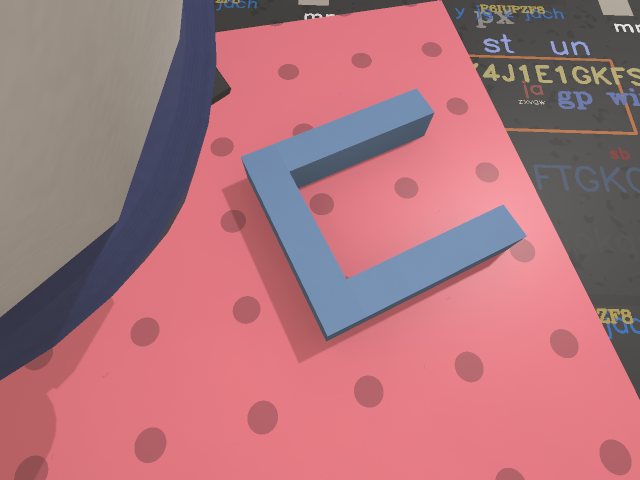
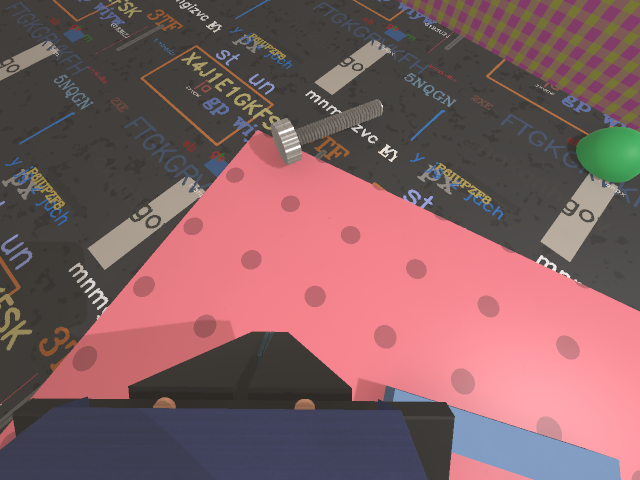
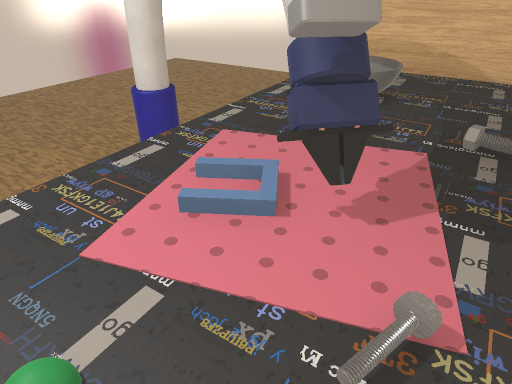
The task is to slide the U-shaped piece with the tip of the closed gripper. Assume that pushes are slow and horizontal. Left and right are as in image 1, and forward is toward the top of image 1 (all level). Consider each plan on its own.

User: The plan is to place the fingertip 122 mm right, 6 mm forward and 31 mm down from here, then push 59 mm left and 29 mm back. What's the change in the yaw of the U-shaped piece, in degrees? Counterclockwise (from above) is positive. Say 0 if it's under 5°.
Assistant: 0

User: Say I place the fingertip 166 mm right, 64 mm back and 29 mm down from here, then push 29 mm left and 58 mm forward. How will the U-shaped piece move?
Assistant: It slides, and turns counterclockwise by about 15° (seen from above).

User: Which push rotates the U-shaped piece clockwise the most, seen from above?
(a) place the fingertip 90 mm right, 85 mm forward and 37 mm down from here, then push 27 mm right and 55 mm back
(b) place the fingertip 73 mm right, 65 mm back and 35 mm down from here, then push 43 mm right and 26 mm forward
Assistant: (a)

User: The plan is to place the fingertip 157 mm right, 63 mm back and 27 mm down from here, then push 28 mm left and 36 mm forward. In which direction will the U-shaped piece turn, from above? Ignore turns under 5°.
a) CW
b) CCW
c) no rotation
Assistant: c

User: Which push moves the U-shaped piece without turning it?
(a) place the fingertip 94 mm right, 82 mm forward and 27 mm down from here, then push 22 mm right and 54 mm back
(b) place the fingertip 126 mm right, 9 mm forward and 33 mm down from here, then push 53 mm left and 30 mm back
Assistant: (b)

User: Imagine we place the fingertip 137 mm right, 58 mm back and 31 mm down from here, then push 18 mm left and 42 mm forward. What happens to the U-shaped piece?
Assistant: It slides along with almost no turn.

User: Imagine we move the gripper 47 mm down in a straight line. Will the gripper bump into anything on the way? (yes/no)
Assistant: yes

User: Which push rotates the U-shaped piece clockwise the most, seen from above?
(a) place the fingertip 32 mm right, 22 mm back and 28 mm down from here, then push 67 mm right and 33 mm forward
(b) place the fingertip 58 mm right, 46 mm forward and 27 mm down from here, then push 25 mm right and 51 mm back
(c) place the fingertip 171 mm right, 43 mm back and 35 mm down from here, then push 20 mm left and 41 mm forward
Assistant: (a)
